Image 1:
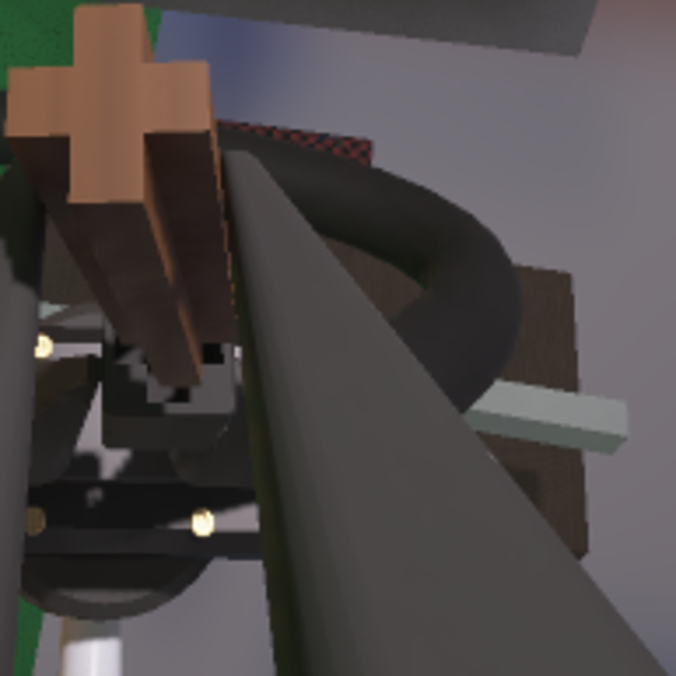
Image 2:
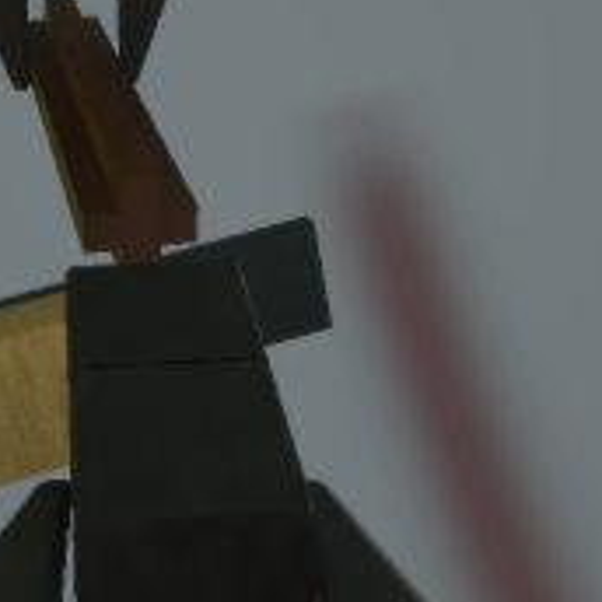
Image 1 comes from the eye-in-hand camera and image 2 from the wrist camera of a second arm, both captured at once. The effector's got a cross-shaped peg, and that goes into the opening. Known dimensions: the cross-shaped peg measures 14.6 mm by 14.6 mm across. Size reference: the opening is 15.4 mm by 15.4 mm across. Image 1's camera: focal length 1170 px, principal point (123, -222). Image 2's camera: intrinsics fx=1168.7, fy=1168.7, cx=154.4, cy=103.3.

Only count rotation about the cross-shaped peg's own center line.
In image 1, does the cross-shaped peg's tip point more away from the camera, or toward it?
Away
